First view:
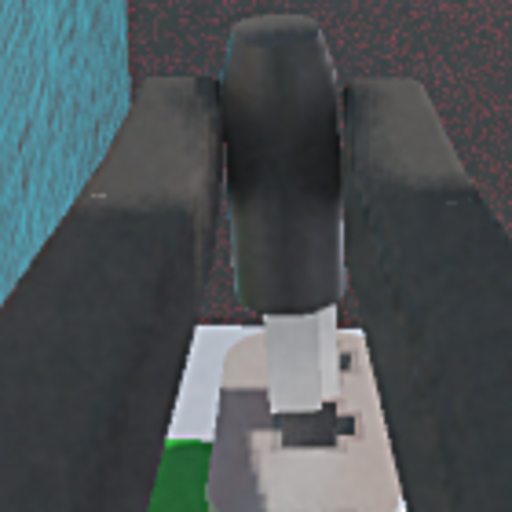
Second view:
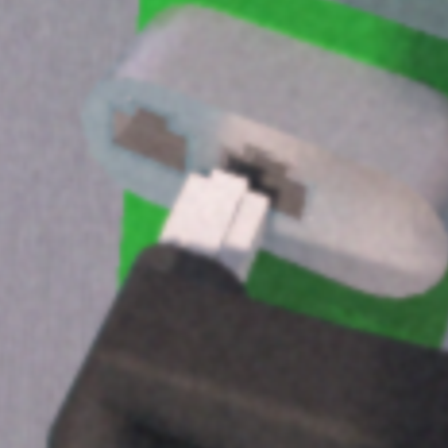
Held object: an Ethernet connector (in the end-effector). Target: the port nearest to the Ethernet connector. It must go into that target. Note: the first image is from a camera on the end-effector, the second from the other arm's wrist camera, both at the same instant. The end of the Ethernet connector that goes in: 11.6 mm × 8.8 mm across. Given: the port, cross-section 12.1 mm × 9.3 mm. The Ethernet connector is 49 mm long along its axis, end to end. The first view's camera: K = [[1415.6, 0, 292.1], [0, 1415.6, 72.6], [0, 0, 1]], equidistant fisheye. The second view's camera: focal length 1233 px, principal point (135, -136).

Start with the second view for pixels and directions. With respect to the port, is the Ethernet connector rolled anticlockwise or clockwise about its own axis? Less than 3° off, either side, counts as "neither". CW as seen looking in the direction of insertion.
neither
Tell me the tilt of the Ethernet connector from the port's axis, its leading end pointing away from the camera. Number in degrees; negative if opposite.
-2
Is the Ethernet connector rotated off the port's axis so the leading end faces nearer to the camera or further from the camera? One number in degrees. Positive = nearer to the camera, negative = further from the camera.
2
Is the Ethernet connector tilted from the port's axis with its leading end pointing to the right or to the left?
Left
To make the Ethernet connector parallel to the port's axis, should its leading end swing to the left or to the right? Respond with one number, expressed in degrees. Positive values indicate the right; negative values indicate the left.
6
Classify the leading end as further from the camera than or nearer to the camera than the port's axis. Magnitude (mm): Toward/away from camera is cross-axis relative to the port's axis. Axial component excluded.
2.8 mm further
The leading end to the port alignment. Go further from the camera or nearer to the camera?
Nearer
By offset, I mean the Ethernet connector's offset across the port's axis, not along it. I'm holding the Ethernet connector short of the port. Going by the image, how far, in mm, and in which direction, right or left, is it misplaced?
3.4 mm, left
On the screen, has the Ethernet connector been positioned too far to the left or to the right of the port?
It has been positioned too far to the left.
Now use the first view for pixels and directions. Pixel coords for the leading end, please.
(296, 388)
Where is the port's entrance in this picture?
(309, 424)
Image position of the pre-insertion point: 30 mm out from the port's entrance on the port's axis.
(314, 206)
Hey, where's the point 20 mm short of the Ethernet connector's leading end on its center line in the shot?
(288, 251)
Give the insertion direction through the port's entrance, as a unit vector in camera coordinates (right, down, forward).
[-0.02, 0.97, 0.25]
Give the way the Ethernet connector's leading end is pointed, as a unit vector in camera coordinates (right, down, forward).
[0.05, 0.94, 0.33]
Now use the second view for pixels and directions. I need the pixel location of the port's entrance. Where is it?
(265, 187)
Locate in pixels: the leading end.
(228, 200)
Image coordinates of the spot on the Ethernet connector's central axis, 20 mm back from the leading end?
(179, 311)
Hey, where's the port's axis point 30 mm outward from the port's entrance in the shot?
(175, 342)
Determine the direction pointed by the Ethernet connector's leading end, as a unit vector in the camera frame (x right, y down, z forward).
[0.38, -0.52, 0.77]
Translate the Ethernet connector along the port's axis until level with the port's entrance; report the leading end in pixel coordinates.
(237, 185)
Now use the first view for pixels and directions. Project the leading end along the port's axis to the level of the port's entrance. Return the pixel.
(295, 409)
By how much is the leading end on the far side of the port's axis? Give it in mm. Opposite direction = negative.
4.1
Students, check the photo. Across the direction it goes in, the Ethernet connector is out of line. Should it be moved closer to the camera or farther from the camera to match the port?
Closer
